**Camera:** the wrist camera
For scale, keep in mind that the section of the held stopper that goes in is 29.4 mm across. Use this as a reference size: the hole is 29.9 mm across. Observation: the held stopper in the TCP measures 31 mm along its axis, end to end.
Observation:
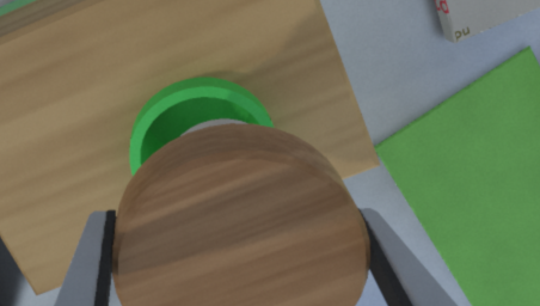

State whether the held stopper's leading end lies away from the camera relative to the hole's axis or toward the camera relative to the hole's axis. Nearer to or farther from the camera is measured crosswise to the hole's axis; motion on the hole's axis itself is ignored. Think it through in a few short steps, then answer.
Leading end at [222, 173], hole at [204, 156]
Gap along the axis ≈ 16.6 mm
Pushed straight in, it lands at [215, 137]
Its miss has a component of 17.6 px toward the camera
Scale that way ≈ 3.91 px/mm
Offset = 17.6 / 3.91 = 4.5 mm
=> Toward
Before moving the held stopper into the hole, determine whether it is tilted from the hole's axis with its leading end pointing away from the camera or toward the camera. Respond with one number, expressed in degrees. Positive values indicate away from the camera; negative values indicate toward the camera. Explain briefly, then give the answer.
If it were straight, the held stopper would be seen about 30° from end-on
It's seen about 30° from end-on
Its tail end leans 30 - 30 = 0°
=> 0
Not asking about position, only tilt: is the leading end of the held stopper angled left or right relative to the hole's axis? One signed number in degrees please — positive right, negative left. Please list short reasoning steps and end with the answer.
Leading end at [222, 173]
30 mm back along its center line: [241, 266]
If it were straight, that would be at [241, 266]
The difference has a component of 0.0 px left
At about 6.3 px/mm, that's 0.0 / 6.3 = 0.0 mm
Its tail end leans asin(0.0 / 30) = 0° that way
=> 0
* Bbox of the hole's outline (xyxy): [140, 97, 268, 212]
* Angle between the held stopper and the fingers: 0°
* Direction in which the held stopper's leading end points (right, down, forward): [-0.01, -0.31, 0.95]
